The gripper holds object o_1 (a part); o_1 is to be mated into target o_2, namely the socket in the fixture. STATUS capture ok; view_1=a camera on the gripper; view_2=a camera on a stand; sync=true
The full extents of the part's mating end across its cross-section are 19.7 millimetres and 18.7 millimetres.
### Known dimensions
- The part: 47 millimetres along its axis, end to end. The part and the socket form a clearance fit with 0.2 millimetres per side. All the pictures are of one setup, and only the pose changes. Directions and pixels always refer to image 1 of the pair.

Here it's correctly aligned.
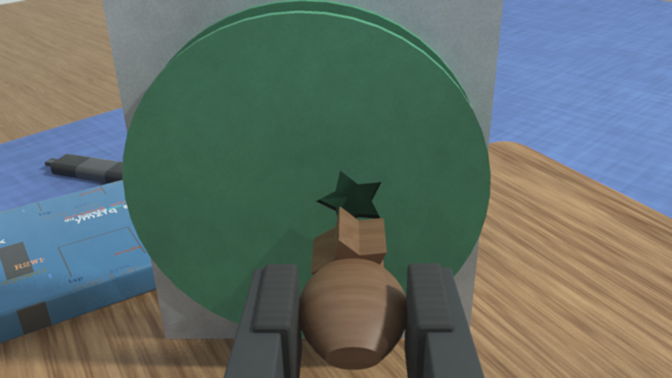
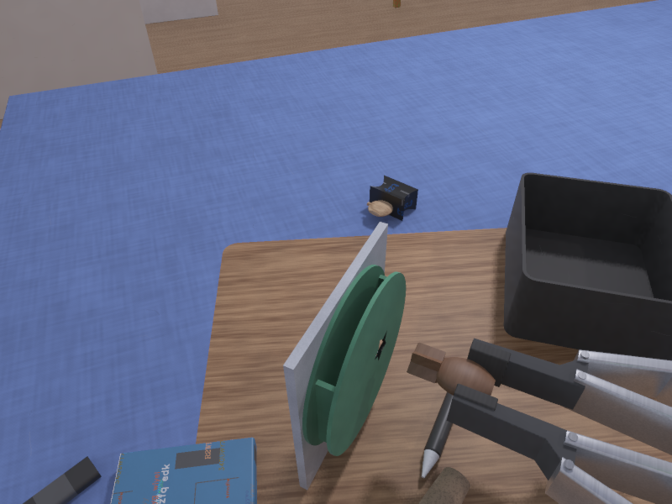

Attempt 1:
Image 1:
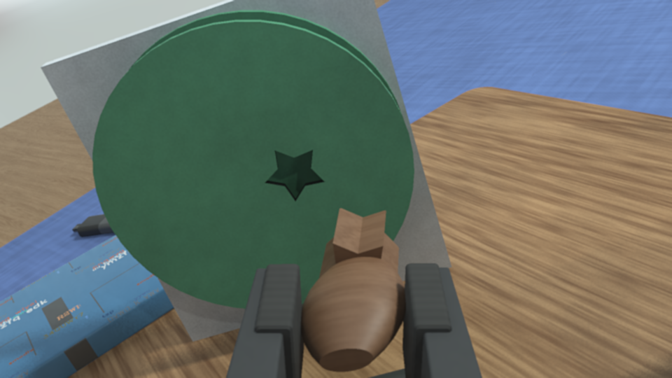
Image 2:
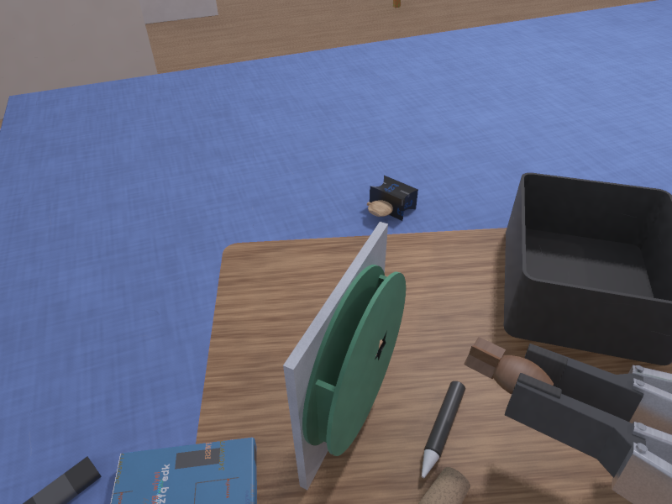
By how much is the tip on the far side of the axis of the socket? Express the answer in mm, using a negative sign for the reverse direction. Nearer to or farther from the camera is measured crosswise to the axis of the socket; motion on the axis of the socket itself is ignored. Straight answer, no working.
-4.5
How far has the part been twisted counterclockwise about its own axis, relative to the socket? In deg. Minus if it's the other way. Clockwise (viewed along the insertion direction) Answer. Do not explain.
1
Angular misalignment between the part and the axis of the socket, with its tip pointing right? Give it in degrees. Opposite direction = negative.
9
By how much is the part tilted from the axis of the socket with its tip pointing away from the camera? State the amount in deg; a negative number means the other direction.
-3
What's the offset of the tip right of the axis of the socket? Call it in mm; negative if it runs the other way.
19.5
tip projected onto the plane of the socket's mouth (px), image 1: [351, 158]
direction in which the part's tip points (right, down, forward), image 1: [0.11, -0.50, 0.86]
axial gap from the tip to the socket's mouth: 48.9 mm

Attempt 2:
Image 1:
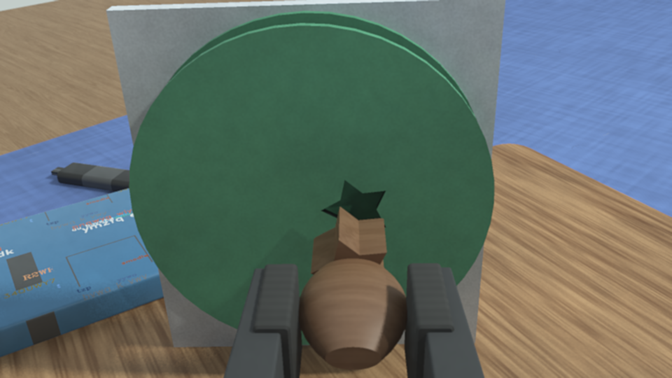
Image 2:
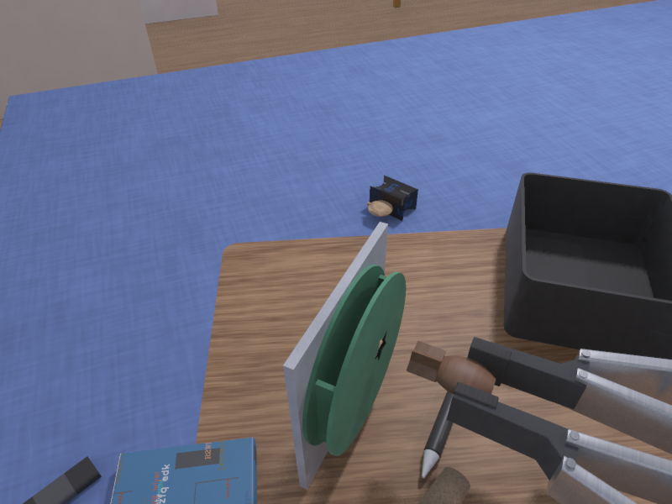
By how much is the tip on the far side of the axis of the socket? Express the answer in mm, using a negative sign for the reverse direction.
-3.0
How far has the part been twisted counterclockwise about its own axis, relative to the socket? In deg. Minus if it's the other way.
-1
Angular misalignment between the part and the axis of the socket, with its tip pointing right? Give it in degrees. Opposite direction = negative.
0
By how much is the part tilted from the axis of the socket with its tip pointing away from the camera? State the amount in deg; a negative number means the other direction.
0
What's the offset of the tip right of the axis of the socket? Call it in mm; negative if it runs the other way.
-1.4
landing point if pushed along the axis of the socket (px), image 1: [351, 201]
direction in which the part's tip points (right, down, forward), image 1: [0.02, -0.48, 0.88]
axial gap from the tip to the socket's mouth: 19.5 mm
